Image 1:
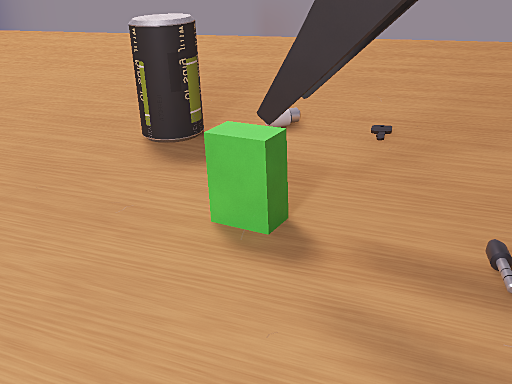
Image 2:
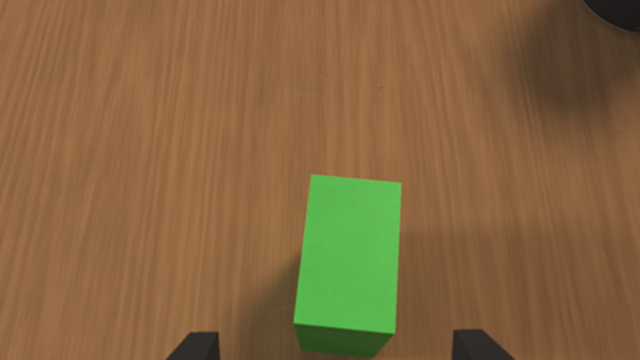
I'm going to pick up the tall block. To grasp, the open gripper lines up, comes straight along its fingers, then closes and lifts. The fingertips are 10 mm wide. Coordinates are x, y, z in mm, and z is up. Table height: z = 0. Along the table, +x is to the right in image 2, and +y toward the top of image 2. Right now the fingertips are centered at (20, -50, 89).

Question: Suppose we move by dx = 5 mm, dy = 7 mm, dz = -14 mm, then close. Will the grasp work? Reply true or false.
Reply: false

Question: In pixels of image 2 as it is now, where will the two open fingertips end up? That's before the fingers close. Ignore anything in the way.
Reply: (249, 327) and (457, 325)

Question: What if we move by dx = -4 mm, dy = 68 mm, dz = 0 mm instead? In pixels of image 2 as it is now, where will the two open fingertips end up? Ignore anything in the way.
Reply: (224, 111) and (416, 110)

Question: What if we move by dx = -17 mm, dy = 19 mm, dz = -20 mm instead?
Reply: (179, 288) and (373, 286)

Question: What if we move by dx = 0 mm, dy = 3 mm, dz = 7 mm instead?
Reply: (215, 331) and (458, 329)

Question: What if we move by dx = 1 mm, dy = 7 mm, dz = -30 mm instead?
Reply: (240, 333) and (429, 331)

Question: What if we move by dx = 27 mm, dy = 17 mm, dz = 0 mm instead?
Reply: (327, 280) and (548, 278)
